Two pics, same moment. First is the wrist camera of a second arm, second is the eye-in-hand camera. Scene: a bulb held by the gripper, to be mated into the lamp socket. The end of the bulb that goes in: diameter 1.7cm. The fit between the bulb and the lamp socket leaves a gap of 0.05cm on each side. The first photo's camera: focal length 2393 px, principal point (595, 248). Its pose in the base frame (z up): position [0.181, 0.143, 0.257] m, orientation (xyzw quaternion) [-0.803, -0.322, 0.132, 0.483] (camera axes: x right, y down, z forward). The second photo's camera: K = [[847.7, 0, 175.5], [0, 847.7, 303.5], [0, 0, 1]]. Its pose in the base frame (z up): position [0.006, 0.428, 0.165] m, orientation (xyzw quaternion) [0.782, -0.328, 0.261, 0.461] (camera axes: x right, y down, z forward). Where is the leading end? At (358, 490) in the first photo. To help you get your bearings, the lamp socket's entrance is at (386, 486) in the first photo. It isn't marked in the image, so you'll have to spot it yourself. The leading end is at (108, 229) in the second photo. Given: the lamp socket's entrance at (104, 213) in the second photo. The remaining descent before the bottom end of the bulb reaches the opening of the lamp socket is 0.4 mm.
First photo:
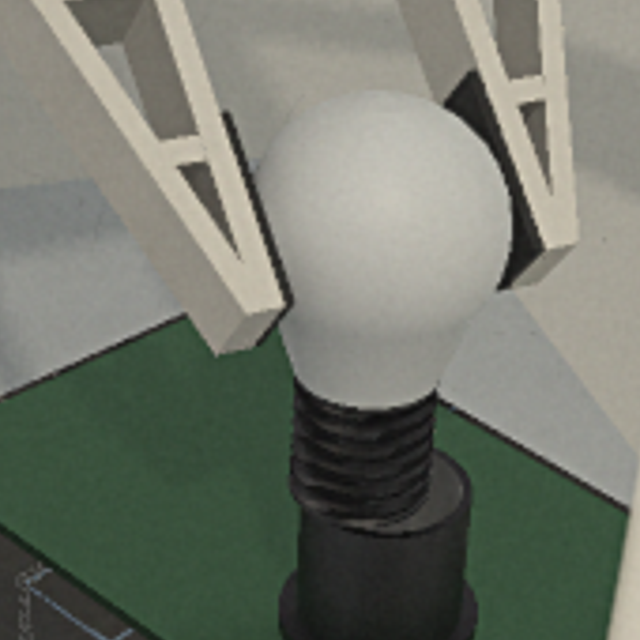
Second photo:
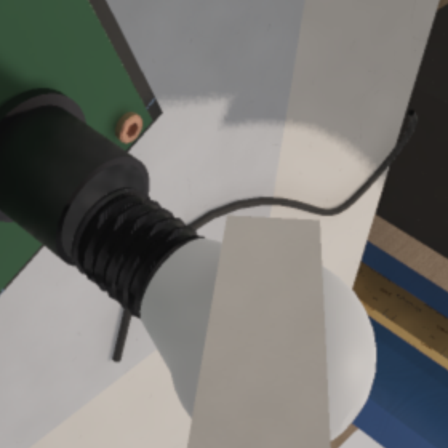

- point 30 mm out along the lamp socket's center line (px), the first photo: (401, 269)
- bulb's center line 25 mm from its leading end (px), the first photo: (372, 307)
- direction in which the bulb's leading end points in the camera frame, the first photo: [-0.11, 0.87, 0.48]
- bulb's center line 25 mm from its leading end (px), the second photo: (217, 313)
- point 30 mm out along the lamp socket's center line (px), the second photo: (243, 317)
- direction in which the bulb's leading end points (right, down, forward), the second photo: [-0.70, -0.55, 0.46]
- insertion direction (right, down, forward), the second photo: [-0.71, -0.55, 0.44]
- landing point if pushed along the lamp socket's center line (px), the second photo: (106, 228)
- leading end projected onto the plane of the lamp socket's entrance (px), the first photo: (358, 492)
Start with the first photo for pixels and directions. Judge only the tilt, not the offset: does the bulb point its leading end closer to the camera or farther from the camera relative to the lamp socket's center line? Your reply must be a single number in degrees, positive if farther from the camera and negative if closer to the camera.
-1
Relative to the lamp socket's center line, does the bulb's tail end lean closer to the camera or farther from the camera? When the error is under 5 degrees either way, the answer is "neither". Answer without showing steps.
neither
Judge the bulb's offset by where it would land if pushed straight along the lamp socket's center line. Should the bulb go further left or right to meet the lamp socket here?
right
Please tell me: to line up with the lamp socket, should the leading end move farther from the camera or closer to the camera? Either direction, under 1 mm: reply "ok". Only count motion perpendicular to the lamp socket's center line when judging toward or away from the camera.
farther
